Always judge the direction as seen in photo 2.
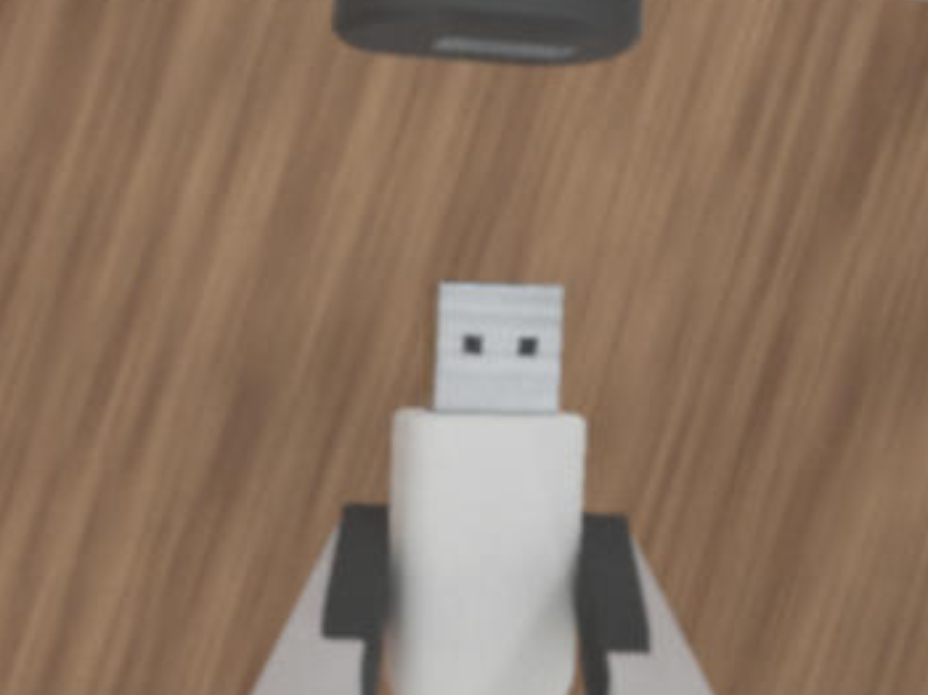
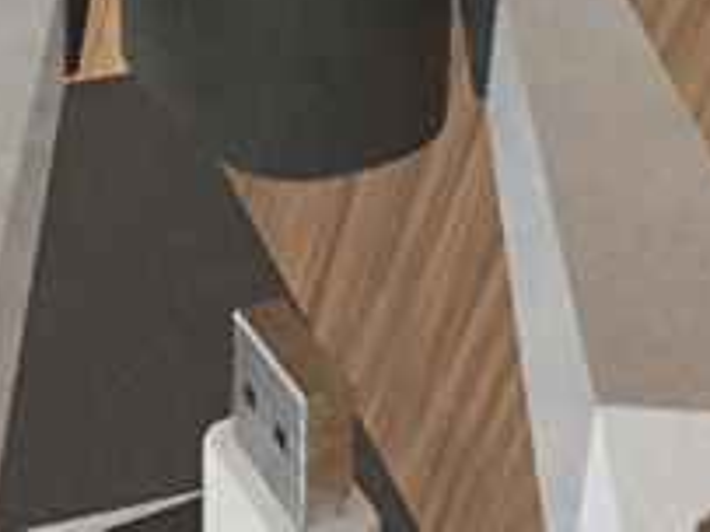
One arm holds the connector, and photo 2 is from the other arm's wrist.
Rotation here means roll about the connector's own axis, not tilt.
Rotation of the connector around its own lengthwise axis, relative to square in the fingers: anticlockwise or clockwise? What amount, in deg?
Anticlockwise, 17°
